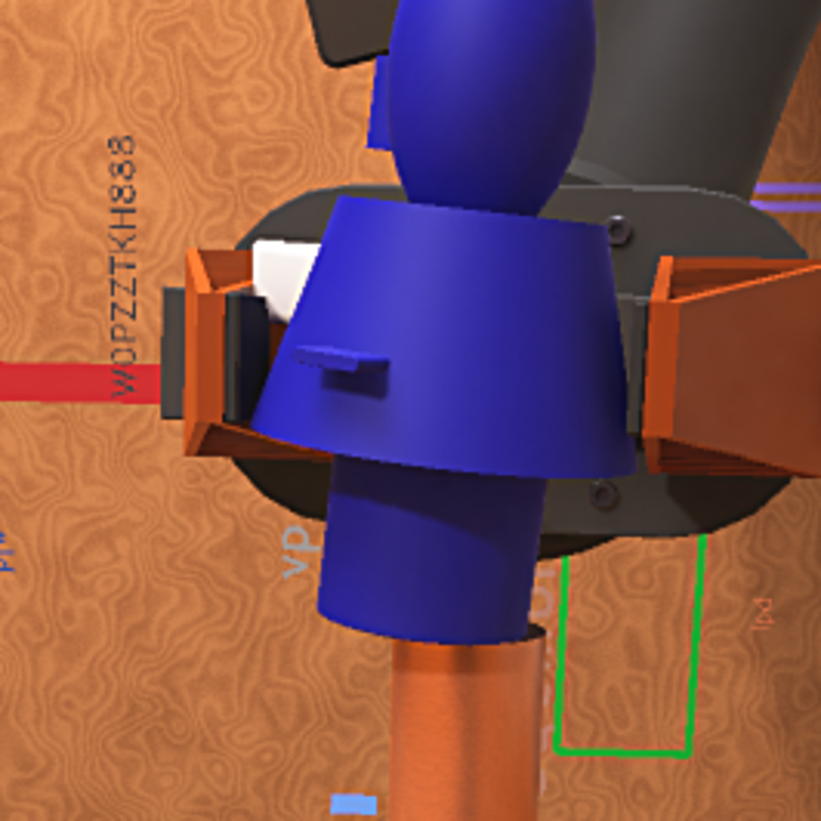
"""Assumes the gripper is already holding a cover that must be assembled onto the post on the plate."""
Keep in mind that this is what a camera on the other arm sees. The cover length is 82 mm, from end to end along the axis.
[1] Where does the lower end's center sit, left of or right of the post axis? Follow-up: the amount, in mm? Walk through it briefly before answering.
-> Lower end at (421, 620), post at (469, 628)
Gap along the axis ≈ 1.4 mm
Pushed straight on, it lands at (420, 631)
Its miss has a component of 48.4 px left
Scale that way ≈ 7.88 px/mm
Offset = 48.4 / 7.88 = 6.1 mm
So: 6.1 mm left
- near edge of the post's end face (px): (469, 644)
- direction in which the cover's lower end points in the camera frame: [-0.11, 0.96, 0.27]
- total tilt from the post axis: 5°
